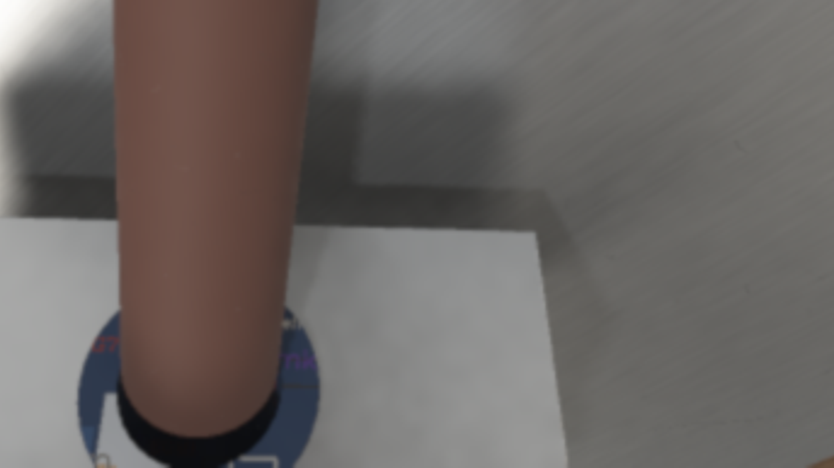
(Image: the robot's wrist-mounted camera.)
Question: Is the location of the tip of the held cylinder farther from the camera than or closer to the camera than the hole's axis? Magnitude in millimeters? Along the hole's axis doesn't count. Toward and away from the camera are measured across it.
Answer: 2.0 mm farther
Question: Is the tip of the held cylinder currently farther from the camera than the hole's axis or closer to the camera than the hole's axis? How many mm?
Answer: 2.0 mm farther
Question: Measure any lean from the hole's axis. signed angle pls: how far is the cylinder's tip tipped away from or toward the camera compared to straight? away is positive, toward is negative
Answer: -5°
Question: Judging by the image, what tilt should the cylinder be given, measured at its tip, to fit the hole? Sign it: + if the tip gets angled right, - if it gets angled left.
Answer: 4°
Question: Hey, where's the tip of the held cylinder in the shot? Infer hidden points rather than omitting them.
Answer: (200, 366)
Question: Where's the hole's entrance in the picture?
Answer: (199, 385)
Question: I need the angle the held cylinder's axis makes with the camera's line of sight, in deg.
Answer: 31
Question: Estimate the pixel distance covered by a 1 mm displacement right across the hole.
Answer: 5.8
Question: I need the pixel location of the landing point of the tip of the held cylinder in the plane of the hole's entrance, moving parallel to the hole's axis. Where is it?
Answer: (200, 373)
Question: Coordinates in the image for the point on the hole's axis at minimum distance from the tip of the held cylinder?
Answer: (199, 378)
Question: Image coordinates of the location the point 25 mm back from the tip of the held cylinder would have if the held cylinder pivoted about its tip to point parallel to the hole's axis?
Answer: (194, 291)
